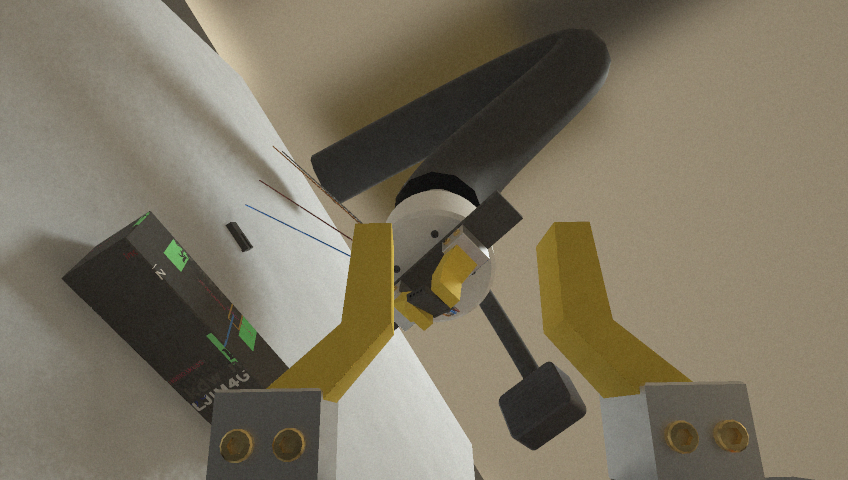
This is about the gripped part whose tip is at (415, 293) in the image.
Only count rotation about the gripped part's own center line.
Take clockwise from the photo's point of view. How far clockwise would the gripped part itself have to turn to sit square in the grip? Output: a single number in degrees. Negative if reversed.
-17

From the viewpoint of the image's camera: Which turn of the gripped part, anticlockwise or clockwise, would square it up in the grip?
Anticlockwise

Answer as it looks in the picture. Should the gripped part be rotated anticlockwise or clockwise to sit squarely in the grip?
Anticlockwise
